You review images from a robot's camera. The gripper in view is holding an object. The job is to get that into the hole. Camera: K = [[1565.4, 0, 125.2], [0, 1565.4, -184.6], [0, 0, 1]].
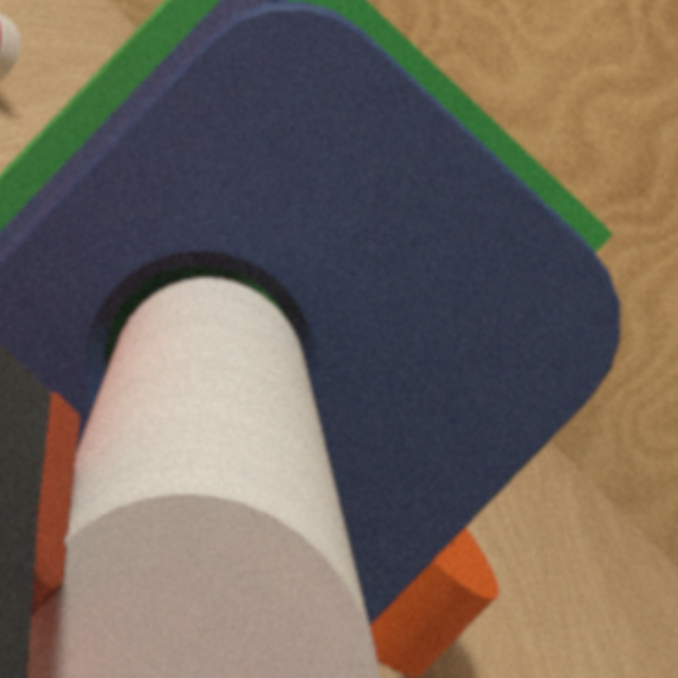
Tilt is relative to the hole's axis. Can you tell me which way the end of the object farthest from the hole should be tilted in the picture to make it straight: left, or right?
Right

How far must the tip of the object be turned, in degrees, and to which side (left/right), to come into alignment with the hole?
2 degrees, left

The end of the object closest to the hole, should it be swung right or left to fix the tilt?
It should be swung left.

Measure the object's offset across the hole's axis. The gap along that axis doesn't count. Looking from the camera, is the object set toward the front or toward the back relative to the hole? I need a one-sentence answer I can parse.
It is set toward the front.

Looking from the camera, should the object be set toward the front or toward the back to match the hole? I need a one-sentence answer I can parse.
It should be set toward the back.

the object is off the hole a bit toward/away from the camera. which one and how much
toward, 0.7 mm

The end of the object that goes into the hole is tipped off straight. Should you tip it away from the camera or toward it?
toward

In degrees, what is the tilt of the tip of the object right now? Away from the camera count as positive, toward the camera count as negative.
+10°

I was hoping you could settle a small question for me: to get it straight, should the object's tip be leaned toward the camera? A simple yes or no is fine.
Yes

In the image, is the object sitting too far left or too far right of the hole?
Right

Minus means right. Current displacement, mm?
-0.7 mm
